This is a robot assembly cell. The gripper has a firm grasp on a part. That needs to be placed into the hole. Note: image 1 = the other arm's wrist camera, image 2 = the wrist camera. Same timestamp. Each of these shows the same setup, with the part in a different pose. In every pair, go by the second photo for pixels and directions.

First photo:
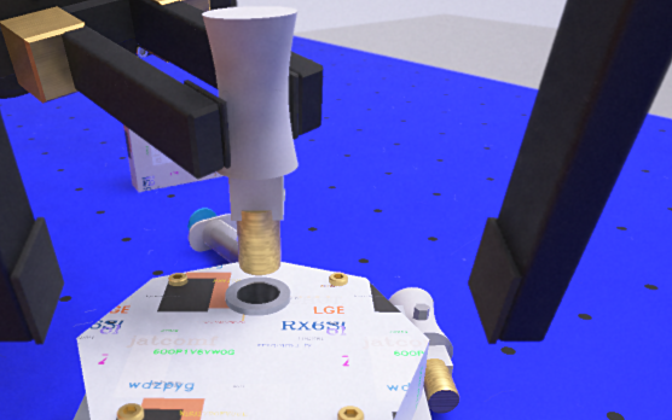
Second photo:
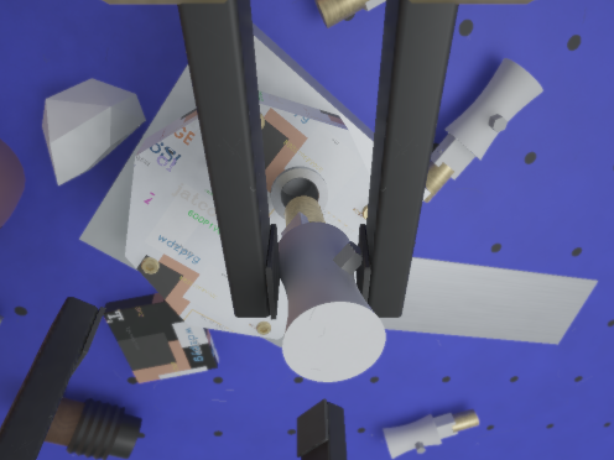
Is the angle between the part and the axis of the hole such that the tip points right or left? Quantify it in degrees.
0.0°
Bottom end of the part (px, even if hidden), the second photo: (302, 213)
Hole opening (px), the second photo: (299, 196)

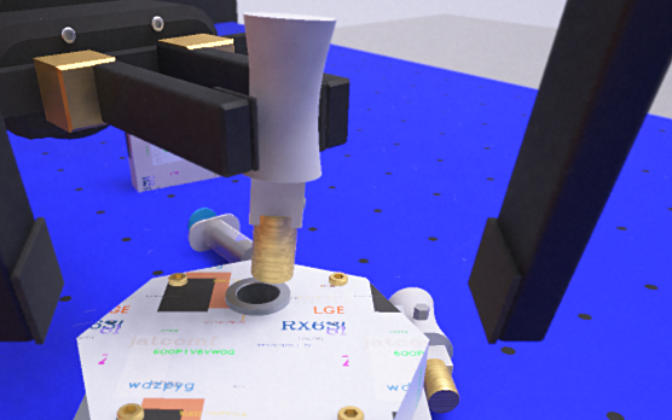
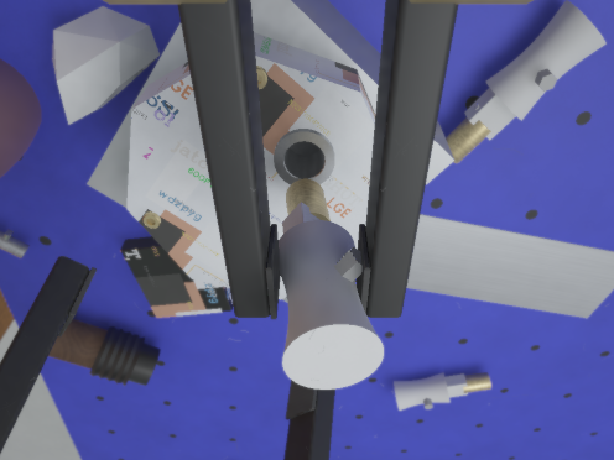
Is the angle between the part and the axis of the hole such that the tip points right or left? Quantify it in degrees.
Left, 6.5°
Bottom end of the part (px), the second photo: (304, 195)
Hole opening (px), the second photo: (304, 161)

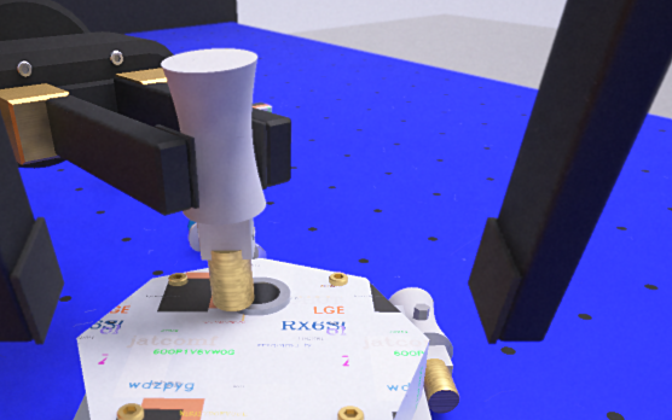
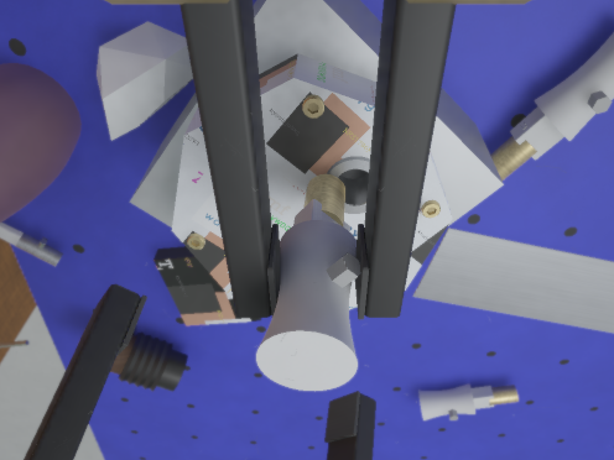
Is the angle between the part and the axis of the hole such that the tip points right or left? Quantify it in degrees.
Right, 2.8°
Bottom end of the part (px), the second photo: (326, 190)
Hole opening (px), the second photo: (355, 188)
